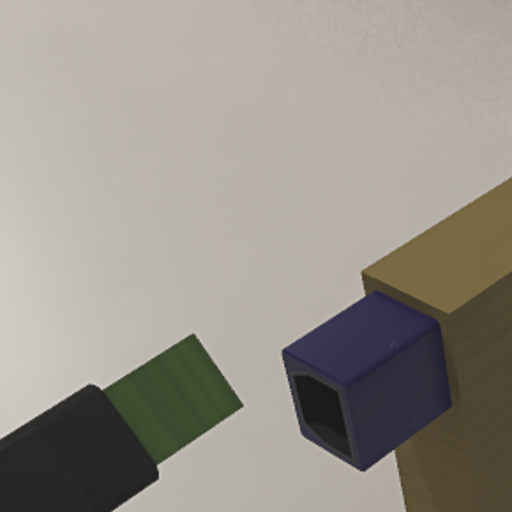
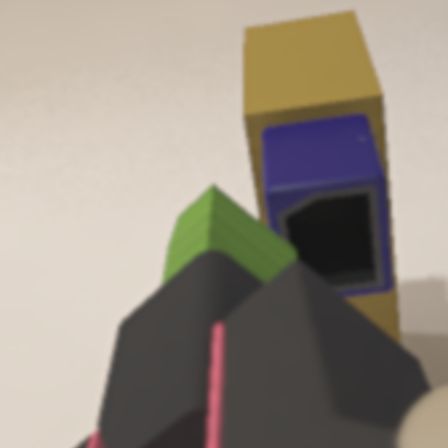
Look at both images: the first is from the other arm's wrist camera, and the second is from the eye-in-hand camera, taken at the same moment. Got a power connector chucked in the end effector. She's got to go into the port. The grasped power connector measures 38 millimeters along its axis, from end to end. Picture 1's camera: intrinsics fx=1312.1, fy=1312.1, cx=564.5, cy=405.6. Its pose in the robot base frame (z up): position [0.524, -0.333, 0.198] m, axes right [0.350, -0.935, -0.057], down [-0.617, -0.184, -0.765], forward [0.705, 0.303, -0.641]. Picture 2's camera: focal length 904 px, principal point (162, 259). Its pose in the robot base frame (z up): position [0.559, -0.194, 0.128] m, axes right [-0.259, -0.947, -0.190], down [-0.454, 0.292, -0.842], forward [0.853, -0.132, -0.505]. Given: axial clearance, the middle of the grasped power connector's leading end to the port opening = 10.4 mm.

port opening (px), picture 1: (322, 412)
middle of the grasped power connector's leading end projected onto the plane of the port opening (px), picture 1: (260, 342)
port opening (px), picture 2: (330, 243)
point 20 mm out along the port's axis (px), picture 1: (223, 480)
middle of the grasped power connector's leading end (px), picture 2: (224, 242)
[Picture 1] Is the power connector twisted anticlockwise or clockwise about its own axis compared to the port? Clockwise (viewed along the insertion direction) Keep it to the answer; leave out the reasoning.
anticlockwise
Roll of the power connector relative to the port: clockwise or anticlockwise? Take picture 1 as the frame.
anticlockwise
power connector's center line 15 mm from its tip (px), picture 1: (129, 426)
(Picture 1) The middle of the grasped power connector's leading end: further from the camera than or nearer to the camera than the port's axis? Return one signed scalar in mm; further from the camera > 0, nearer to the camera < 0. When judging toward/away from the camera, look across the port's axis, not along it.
4
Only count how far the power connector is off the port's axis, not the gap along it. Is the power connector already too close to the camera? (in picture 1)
No
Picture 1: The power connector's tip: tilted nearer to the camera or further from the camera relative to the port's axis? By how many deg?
nearer, 3 degrees
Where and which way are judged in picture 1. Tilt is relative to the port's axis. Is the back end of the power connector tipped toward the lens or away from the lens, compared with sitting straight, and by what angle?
Away from the lens, 3°
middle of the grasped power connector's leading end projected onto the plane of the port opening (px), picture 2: (226, 202)
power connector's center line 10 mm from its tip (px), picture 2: (221, 289)
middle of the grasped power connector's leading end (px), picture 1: (209, 375)
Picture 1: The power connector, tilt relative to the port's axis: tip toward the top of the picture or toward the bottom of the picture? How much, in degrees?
up, 1 degree
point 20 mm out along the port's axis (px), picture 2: (343, 330)
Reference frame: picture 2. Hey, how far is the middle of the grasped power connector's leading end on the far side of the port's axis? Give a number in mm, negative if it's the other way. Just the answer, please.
-7
